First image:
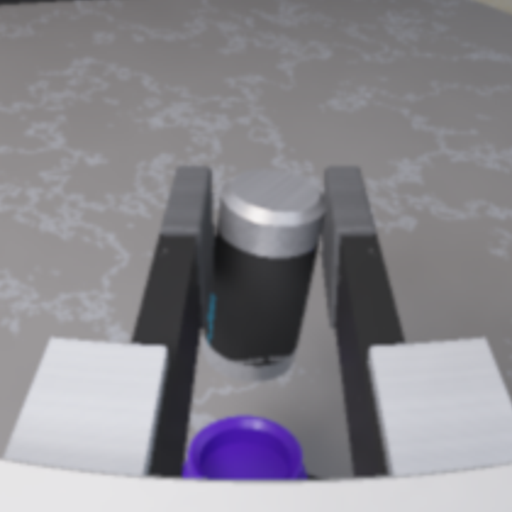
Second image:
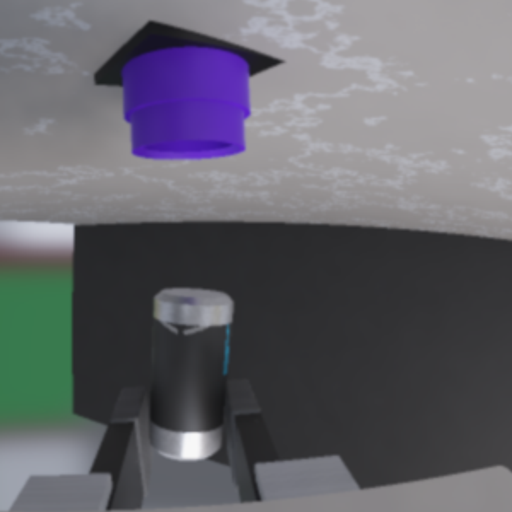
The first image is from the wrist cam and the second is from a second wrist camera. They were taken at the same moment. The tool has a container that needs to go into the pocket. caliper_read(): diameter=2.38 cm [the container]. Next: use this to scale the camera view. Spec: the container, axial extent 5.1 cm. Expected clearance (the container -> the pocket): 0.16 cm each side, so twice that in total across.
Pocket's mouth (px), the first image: (245, 455)
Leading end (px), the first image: (247, 355)
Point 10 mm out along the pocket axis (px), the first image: (246, 435)
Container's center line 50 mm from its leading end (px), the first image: (274, 192)
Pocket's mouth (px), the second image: (188, 150)
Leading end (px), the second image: (194, 292)
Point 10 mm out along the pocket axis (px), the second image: (189, 183)
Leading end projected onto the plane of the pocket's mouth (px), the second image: (189, 150)
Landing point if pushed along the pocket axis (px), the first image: (244, 455)
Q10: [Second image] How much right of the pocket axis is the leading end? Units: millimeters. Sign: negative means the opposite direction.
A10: 0
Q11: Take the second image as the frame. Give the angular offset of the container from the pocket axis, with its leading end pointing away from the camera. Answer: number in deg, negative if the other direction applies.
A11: -0.4
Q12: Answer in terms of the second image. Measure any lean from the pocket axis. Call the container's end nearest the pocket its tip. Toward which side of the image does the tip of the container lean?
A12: Right
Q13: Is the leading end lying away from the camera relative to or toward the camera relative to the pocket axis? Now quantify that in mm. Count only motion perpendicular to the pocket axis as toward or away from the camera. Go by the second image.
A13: 0 mm
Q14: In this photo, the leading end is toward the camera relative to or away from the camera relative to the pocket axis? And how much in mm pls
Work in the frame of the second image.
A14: 0 mm
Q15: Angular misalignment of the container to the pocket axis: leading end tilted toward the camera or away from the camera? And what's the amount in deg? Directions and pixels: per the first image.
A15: Toward, 0.4 deg
